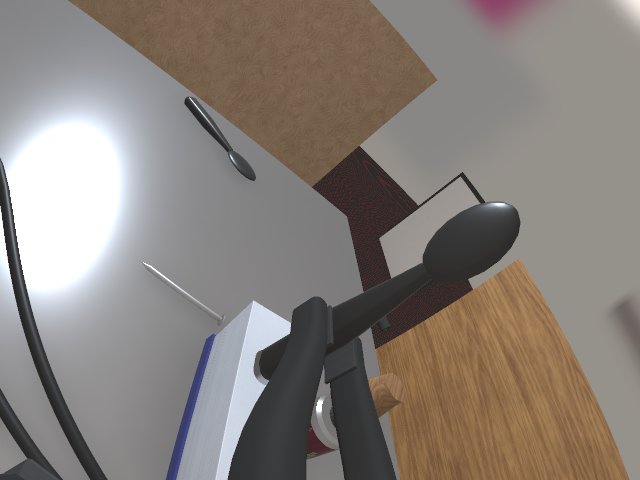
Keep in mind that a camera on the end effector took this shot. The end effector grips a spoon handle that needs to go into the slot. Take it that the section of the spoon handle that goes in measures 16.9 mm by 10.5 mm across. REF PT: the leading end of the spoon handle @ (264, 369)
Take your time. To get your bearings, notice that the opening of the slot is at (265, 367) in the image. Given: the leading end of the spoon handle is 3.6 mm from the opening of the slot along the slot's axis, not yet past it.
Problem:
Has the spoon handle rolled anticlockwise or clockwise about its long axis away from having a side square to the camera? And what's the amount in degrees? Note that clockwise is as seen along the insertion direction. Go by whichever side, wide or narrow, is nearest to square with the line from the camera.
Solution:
33° clockwise
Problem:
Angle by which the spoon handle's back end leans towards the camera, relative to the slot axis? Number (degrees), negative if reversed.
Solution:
-13
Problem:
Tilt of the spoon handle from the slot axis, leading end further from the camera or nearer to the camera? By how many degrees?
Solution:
13° nearer
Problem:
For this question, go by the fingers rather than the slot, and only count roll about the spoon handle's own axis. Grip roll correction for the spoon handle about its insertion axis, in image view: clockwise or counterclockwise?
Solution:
clockwise
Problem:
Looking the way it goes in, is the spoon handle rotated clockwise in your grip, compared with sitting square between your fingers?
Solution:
No
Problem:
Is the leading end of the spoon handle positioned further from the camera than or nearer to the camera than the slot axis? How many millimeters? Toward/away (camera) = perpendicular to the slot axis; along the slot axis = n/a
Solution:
4.8 mm nearer
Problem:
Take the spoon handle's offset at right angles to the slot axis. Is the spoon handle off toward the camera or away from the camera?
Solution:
toward the camera
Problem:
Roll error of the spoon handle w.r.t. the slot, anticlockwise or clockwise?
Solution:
anticlockwise
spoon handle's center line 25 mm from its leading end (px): (308, 344)
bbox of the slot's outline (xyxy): [253, 350, 277, 385]
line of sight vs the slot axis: 44°
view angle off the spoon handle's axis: 57°
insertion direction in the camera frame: [-0.66, 0.62, 0.44]
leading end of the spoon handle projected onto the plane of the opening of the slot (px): (259, 372)
